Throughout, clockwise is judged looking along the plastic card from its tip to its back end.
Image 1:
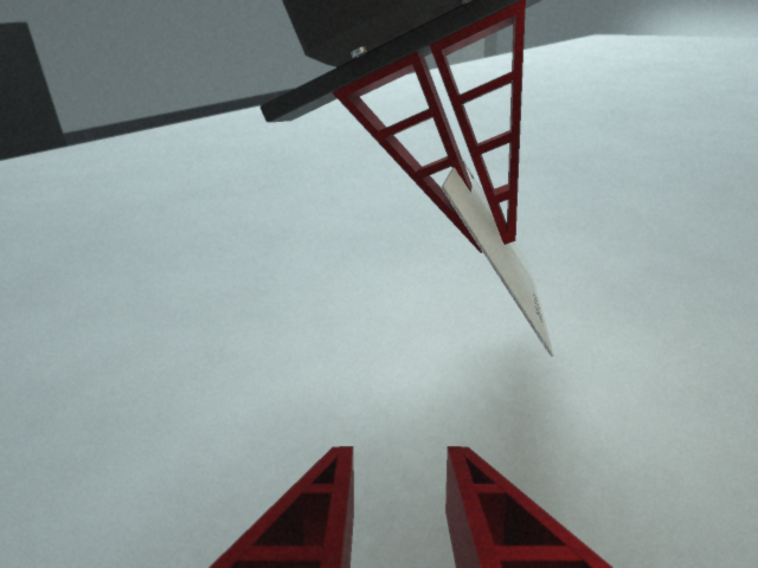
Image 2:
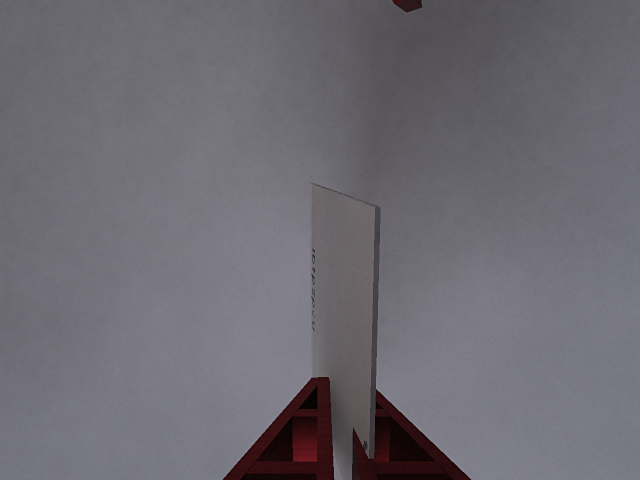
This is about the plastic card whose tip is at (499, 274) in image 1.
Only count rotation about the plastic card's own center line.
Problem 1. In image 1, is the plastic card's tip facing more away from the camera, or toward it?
toward
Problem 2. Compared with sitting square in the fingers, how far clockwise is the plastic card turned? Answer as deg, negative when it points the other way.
-12
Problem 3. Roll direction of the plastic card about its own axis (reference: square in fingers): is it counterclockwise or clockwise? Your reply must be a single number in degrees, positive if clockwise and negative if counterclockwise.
-12
